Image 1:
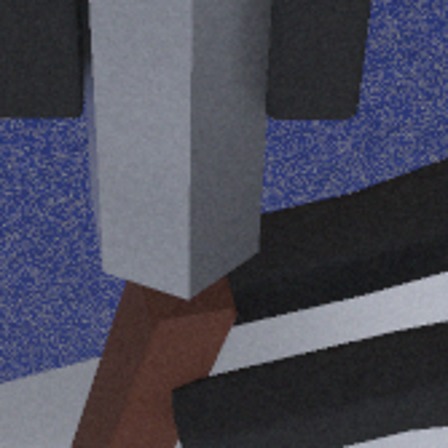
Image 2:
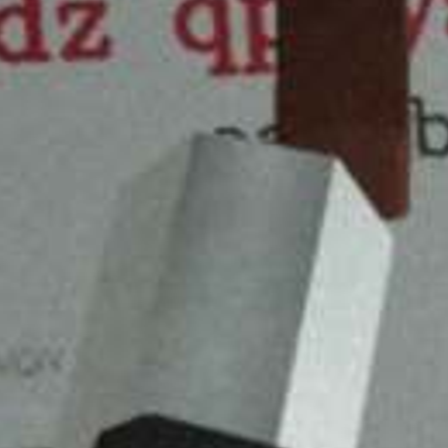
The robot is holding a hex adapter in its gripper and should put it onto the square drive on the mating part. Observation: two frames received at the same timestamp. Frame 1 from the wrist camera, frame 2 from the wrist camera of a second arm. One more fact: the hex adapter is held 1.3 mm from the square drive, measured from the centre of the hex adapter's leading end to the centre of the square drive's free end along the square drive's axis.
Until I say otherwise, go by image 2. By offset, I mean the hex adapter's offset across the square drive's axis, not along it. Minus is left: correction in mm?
3.9 mm
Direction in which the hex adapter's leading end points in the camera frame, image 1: [-0.02, 0.53, 0.85]
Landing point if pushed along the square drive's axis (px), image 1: (171,234)
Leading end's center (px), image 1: (174,227)
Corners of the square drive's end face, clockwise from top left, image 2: (285,145), (400,145), (399,221), (286,221)
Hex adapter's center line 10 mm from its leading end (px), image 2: (217,392)
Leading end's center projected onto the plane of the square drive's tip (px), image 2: (259,186)
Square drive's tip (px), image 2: (342,184)
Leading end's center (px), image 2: (258,207)
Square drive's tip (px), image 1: (186,282)

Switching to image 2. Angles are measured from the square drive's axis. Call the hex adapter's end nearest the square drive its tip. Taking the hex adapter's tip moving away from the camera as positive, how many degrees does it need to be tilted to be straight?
7.0°

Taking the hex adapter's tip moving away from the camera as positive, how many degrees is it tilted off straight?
-7.0°
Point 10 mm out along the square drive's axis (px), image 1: (210,222)

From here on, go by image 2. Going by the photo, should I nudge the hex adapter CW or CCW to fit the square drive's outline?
Nudge it 6.1° CCW.

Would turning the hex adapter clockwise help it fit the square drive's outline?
No.
